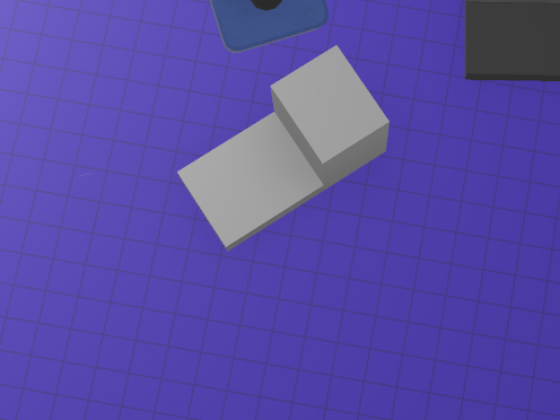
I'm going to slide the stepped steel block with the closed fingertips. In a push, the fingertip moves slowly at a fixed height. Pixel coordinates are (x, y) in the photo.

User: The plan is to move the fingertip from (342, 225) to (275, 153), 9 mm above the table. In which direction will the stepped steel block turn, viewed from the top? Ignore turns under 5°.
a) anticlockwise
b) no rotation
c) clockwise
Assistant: c
